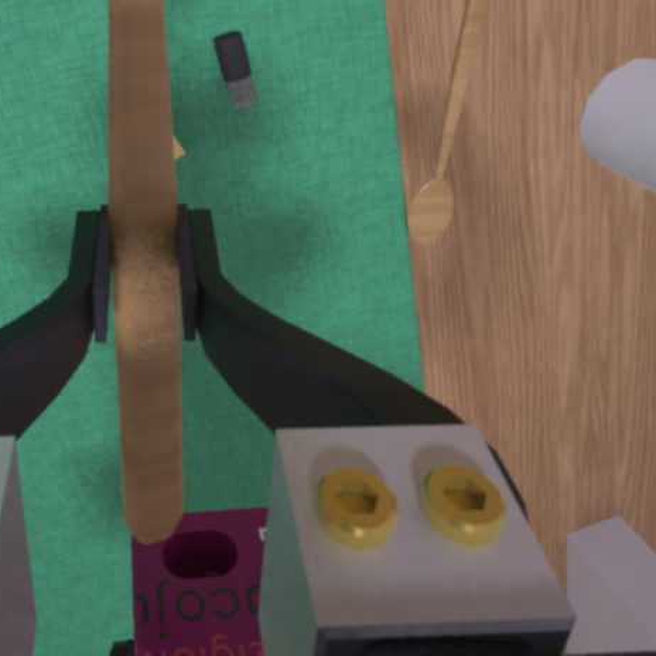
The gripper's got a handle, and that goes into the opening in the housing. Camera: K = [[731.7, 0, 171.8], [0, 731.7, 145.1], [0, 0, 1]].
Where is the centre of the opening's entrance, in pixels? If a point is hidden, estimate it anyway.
[199, 553]

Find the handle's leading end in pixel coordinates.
[154, 533]

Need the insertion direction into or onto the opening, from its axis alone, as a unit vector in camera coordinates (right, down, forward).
[0.00, 0.91, 0.42]

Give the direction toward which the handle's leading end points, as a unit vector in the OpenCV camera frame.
[0.02, 0.95, 0.30]

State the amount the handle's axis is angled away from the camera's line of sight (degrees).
45

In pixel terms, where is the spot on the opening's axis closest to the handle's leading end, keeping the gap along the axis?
[200, 515]

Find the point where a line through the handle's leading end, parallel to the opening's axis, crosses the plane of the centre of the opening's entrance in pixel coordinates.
[155, 572]

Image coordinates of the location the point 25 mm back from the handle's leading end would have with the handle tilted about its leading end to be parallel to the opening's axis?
[153, 424]

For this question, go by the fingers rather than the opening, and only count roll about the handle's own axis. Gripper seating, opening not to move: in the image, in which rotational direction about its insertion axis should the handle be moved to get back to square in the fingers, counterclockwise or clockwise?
Clockwise

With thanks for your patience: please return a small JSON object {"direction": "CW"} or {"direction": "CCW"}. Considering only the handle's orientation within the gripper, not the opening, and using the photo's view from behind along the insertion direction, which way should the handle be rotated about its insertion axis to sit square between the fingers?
{"direction": "CW"}

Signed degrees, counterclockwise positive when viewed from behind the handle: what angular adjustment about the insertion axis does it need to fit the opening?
-16

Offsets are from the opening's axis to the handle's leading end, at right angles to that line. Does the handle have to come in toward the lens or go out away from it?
out

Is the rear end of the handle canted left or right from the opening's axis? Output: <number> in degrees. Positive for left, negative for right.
+2

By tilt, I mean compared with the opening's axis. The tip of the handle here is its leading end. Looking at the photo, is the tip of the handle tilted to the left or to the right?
To the right.

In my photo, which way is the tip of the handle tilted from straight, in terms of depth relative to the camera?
Toward the camera

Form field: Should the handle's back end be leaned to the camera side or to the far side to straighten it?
The back end should be leaned 7° to the camera side.

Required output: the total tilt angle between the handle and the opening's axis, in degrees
7
